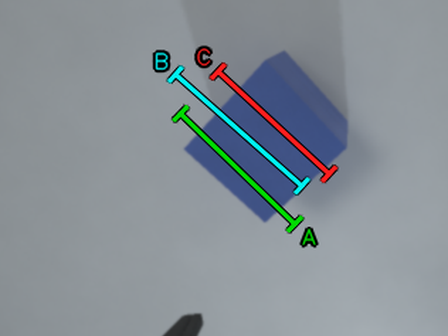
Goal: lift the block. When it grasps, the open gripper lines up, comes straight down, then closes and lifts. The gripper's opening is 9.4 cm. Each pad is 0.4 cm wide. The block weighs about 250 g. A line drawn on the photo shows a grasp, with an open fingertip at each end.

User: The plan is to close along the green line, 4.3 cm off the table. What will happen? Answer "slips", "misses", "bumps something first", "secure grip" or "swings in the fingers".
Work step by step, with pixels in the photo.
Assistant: Open fingertips: (180, 113) and (294, 224)
Way in: clear.
The fingers overlap it by 2.8 cm from their tips.
Width at the pads: 5.9 cm
Once gripped, the pads press on it head-on.
Weight: about 250 g
Center of mass: (275, 133), 3.4 cm horizontally from the middle of where it's gripped
The pads can hold that.
Answer: secure grip
